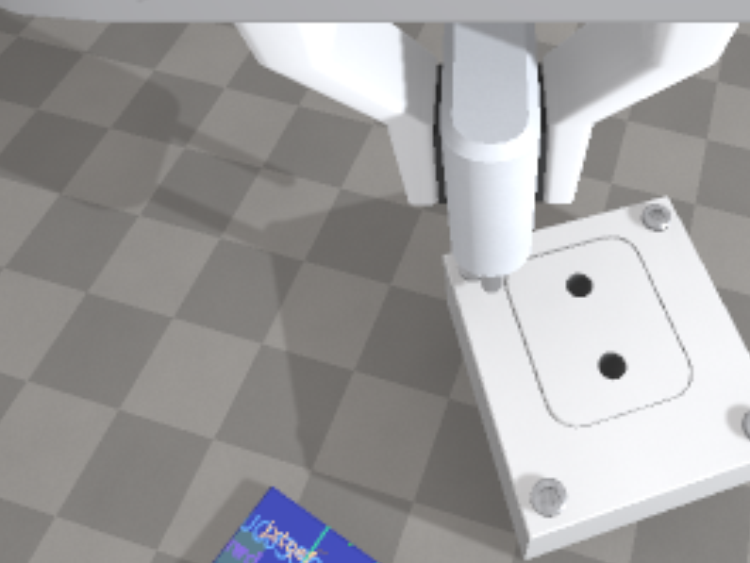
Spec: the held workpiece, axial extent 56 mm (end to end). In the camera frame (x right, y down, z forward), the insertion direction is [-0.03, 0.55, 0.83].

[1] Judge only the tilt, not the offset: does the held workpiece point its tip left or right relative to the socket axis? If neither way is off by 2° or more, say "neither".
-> neither
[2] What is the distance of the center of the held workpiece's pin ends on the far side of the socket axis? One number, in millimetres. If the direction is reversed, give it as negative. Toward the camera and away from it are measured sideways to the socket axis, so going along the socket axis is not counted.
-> 13.4
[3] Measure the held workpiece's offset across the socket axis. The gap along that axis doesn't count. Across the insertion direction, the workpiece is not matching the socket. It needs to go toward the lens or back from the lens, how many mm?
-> Toward the lens, 13.4 mm.
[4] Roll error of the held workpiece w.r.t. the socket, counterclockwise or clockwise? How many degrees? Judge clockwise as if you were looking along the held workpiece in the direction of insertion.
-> 16° clockwise
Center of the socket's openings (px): [595, 324]
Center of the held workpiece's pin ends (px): [491, 245]
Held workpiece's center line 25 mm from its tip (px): [490, 177]
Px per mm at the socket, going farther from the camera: 4.4
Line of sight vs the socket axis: 25°
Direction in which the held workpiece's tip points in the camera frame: [-0.02, 0.57, 0.82]
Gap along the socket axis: 3.6 mm
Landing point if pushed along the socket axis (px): [491, 254]
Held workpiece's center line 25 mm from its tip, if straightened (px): [491, 179]
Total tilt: 1°
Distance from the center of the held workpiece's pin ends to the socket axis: 27.5 mm
